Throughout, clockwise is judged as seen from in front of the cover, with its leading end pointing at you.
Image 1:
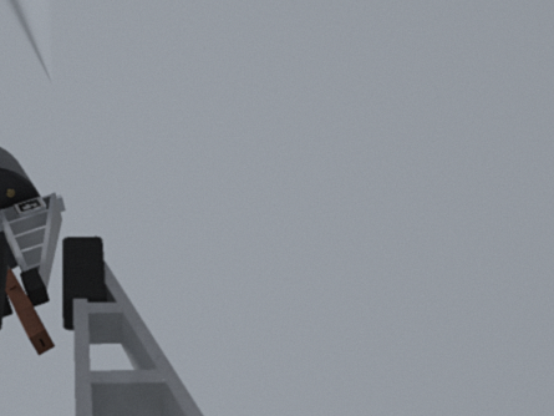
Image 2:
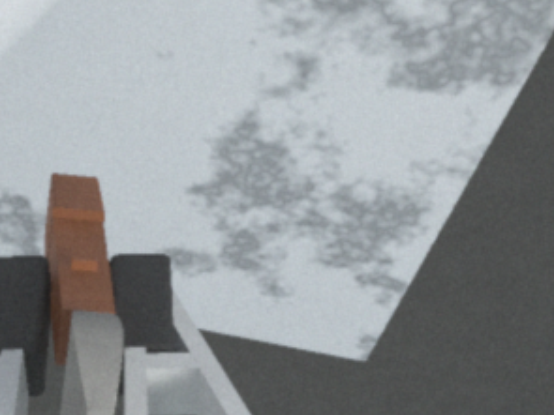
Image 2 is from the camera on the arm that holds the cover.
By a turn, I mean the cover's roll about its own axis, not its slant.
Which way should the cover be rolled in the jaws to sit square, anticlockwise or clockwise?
Clockwise
